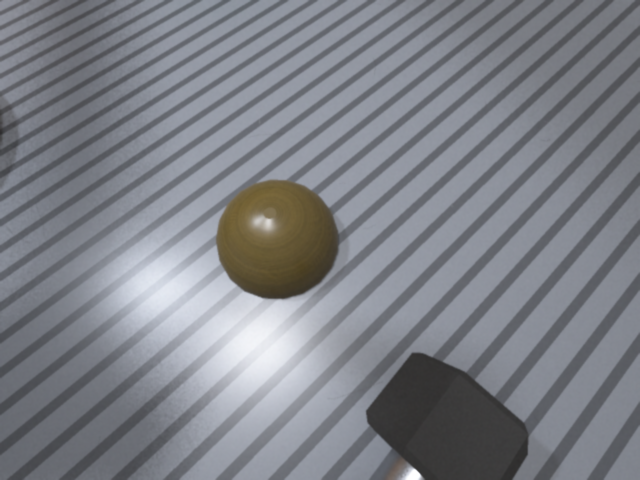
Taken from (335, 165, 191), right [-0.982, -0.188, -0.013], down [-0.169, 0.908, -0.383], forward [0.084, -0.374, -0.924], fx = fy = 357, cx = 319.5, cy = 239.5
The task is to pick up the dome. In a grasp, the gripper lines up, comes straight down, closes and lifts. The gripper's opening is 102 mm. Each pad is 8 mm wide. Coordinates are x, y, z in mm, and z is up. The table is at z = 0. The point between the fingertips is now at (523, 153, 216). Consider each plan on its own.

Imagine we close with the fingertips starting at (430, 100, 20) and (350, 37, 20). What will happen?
It slips out as the fingers close.

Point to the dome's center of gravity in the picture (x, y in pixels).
(275, 231)

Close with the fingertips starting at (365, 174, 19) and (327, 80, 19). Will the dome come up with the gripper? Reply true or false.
false
